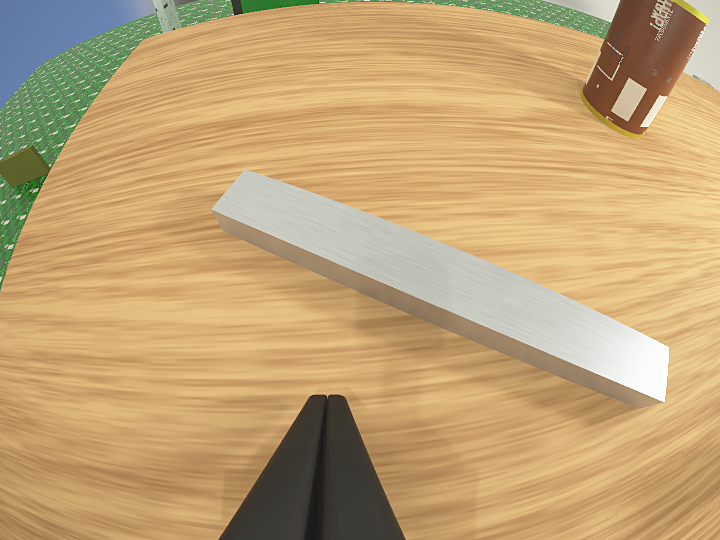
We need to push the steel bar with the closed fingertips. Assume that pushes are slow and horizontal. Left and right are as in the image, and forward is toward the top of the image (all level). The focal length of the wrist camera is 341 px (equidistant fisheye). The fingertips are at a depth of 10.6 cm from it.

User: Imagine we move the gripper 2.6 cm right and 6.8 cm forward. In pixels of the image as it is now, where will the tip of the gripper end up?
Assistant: [396, 226]

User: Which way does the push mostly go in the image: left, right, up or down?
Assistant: up

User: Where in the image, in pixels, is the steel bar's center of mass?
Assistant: [454, 290]

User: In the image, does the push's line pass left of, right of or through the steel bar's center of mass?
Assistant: Left of it

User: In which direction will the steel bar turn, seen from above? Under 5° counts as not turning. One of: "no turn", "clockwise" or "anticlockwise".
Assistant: clockwise

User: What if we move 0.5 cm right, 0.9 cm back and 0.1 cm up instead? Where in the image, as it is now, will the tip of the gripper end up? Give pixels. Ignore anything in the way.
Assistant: [342, 425]
